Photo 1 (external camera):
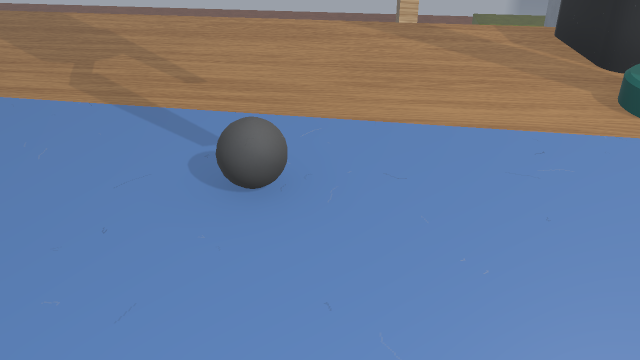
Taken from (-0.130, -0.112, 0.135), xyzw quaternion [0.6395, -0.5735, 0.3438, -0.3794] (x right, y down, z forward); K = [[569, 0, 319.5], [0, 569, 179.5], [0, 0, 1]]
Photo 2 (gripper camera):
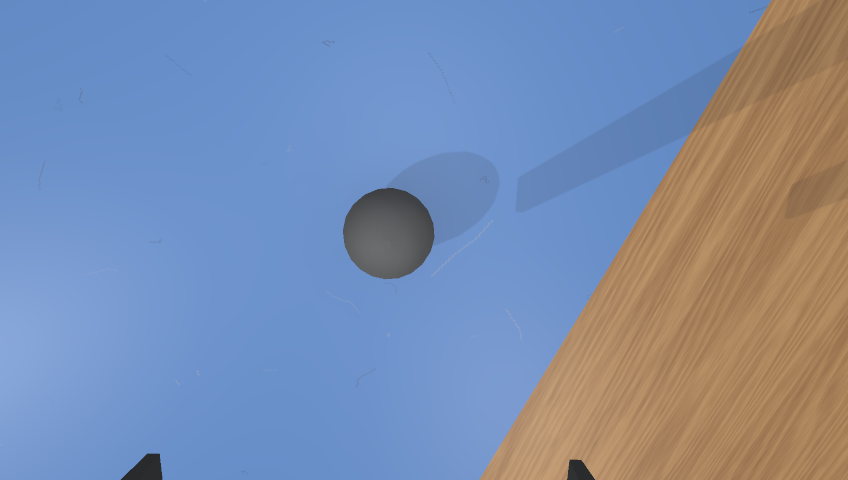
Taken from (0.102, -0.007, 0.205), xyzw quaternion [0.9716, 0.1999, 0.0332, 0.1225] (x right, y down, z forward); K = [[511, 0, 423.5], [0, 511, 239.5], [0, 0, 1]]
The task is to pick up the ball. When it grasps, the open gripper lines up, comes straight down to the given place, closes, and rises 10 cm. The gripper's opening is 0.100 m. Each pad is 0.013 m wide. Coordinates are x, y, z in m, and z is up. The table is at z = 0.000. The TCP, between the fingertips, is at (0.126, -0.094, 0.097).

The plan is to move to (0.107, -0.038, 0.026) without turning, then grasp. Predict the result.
It slips out as the fingers close.
